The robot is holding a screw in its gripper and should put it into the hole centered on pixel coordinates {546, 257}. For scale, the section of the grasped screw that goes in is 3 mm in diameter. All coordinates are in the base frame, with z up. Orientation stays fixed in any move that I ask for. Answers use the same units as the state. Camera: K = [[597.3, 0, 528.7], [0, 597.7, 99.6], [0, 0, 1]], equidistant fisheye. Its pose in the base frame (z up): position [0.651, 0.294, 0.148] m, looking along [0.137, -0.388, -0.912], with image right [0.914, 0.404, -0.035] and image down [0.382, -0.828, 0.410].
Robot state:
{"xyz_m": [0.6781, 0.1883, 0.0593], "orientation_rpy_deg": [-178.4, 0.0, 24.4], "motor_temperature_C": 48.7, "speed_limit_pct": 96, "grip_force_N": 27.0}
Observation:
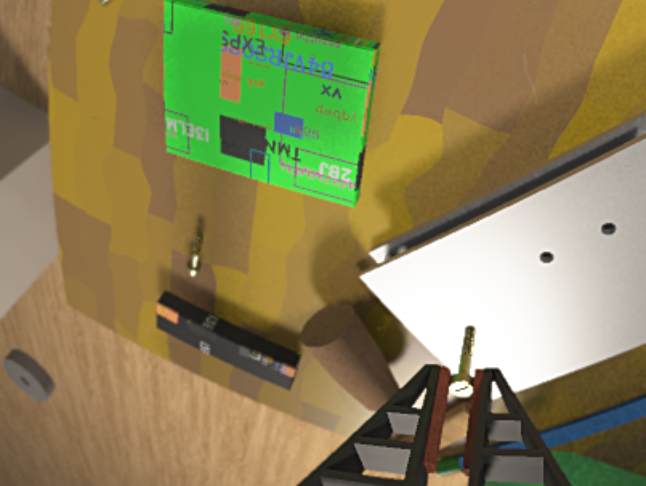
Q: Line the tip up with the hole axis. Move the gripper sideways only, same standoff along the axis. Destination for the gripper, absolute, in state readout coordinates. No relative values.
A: [0.6951, 0.1952, 0.0593]
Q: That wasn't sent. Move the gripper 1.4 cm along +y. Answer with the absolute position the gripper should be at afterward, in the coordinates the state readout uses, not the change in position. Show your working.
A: Now at [0.6781, 0.1883, 0.0593]
Move by [0.0000, 0.0140, 0.0000]
x: 0.6781 + 0.0000 = 0.6781
y: 0.1883 + 0.0140 = 0.2023
z: 0.0593 + 0.0000 = 0.0593
So: [0.6781, 0.2023, 0.0593]
